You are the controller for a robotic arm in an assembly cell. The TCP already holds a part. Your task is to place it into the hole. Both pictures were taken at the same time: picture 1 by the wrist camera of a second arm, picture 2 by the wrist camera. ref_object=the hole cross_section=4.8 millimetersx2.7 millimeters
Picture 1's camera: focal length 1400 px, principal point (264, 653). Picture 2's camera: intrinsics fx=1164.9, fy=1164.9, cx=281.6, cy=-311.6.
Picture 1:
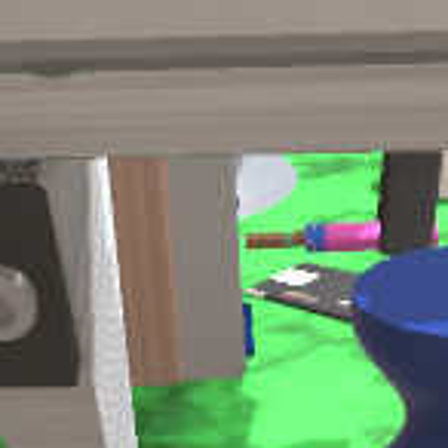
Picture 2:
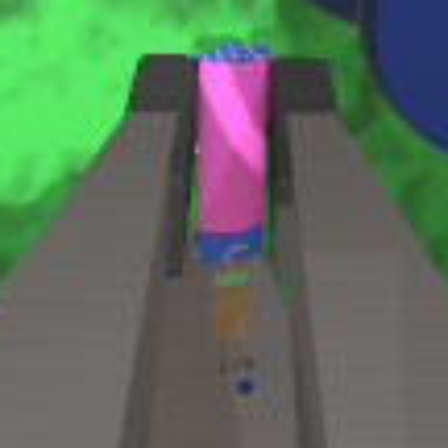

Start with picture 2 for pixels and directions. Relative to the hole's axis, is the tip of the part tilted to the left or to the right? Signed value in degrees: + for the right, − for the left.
-2
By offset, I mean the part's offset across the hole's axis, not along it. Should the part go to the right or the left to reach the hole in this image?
The right
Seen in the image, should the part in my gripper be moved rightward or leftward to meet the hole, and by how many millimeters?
Rightward, 1.3 mm
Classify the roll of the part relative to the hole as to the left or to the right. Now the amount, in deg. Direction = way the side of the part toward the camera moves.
Can't tell exactly from this view: probably between 10 deg left and 23 deg right. A closer look or another angle would help.
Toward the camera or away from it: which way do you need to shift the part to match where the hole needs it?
Toward
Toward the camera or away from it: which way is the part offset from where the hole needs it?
Away
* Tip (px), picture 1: (245, 242)
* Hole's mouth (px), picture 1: (238, 224)
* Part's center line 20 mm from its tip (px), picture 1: (344, 237)
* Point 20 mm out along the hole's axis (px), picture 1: (337, 219)
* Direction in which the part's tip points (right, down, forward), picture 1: [-1.00, 0.04, 0.04]
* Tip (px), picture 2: (225, 334)
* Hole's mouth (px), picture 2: (236, 364)
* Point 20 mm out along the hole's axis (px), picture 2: (234, 218)
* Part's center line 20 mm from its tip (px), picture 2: (229, 191)
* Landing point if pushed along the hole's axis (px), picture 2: (225, 344)
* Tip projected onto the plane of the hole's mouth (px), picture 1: (239, 242)
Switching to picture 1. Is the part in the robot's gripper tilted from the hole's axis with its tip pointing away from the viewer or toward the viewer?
Away
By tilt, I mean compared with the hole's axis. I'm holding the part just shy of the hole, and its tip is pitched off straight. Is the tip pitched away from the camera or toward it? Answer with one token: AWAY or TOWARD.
AWAY
